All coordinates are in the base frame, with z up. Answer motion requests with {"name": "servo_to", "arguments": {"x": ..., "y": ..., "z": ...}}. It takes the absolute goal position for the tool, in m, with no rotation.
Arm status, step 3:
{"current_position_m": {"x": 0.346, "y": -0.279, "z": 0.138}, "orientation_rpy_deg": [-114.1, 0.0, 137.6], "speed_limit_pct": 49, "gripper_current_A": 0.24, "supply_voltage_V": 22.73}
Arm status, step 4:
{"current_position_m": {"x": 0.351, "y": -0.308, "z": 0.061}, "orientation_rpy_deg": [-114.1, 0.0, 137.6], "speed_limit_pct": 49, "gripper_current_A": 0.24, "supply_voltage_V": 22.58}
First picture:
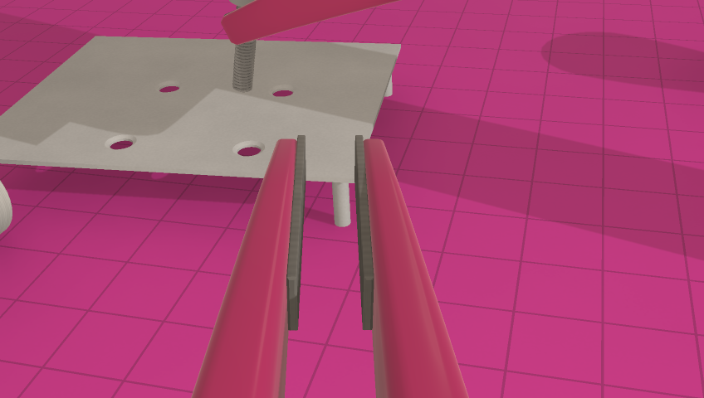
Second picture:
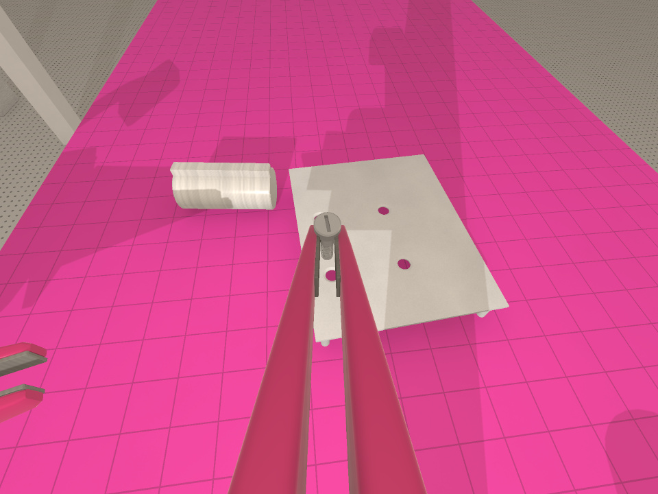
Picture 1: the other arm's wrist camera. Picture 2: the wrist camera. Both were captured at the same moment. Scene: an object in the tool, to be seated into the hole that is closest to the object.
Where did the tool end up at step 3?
{"x": 0.346, "y": -0.279, "z": 0.138}
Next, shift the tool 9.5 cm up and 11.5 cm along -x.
{"name": "servo_to", "arguments": {"x": 0.236, "y": -0.308, "z": 0.156}}
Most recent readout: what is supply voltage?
22.58 V
